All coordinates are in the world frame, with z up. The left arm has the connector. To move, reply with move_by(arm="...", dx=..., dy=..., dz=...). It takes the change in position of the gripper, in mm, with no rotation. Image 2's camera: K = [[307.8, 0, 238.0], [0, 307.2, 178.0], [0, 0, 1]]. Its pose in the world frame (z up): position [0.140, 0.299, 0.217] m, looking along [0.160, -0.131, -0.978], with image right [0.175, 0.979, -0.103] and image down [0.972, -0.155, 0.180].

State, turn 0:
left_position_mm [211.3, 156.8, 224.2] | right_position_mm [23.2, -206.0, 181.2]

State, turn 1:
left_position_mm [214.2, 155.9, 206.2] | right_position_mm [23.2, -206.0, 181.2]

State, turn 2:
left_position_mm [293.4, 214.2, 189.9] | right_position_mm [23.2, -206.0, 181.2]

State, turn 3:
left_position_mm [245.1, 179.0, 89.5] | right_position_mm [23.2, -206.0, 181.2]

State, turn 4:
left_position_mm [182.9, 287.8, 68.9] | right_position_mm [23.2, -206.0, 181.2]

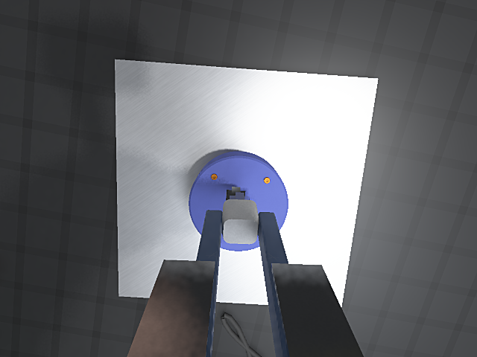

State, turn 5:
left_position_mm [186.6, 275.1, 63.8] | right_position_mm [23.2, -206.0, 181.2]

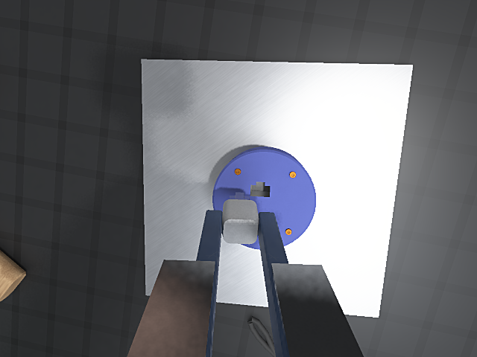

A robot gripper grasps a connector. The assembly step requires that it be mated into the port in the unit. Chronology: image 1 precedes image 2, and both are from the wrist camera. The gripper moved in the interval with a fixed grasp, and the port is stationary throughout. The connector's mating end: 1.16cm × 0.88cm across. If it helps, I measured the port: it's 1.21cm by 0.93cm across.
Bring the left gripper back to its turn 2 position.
move_by(arm="left", dx=106.8, dy=-60.9, dz=126.1)
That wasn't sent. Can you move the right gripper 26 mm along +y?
move_by(arm="right", dx=0.0, dy=26.0, dz=0.0)
